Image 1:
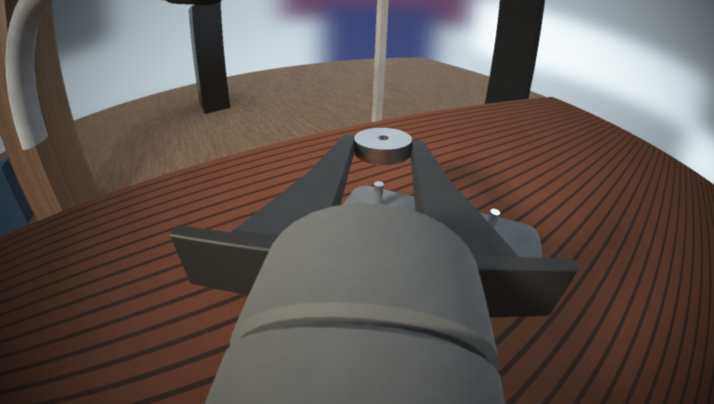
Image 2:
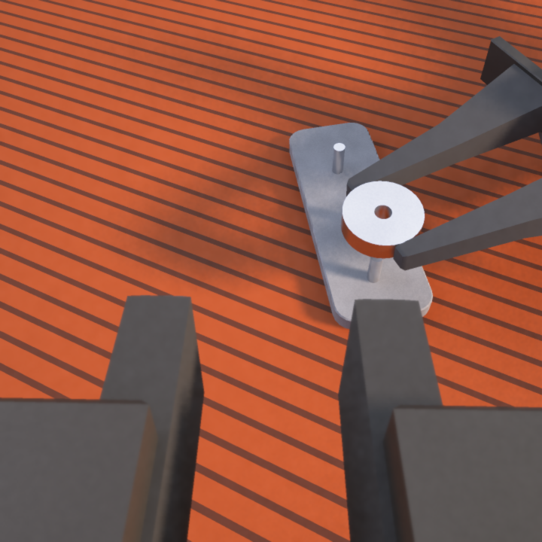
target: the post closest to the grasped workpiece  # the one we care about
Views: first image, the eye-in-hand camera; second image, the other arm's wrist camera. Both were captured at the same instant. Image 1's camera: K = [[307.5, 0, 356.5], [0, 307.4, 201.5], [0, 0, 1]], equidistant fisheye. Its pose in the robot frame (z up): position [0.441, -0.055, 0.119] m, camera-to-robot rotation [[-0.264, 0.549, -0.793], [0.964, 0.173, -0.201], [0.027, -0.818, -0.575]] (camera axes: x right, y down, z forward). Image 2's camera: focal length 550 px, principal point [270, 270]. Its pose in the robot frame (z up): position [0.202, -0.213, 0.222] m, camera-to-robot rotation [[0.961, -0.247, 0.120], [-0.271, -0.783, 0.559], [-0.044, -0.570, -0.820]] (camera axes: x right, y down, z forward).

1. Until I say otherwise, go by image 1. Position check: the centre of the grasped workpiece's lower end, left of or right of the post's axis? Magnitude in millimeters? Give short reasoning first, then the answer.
Leading end at [382, 152], post at [378, 183]
Gap along the axis ≈ 21.2 mm
Pushed straight on, it lands at [380, 183]
Its miss has a component of 1.4 px right
Scale that way ≈ 1.61 px/mm
Offset = 1.4 / 1.61 = 0.9 mm
Answer: 0.9 mm right
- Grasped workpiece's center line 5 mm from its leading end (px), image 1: [382, 144]
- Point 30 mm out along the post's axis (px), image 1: [382, 139]
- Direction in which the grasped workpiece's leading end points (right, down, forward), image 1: [0.02, 0.83, 0.56]
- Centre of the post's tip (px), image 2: [377, 256]
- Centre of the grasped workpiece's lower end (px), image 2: [380, 226]
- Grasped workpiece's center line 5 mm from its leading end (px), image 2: [381, 218]
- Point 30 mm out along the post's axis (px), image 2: [385, 213]
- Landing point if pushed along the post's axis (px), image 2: [374, 255]
